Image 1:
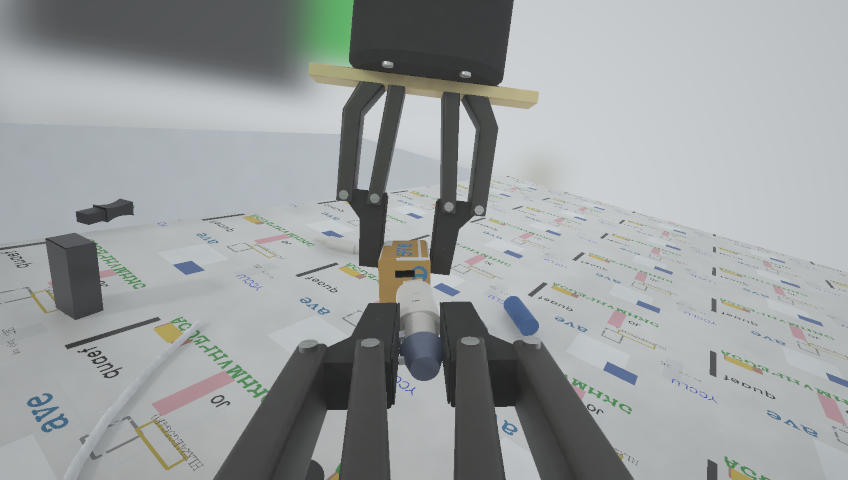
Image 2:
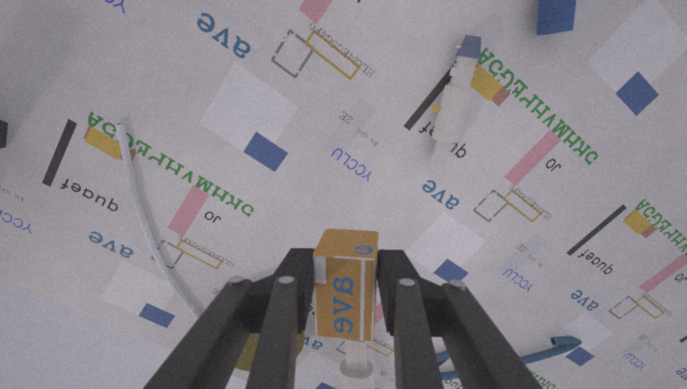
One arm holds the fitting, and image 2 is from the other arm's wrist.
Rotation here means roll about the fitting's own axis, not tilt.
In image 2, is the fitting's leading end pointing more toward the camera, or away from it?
Toward

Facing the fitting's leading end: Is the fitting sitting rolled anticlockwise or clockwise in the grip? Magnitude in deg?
6 degrees clockwise

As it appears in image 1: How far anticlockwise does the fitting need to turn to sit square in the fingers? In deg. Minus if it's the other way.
-6
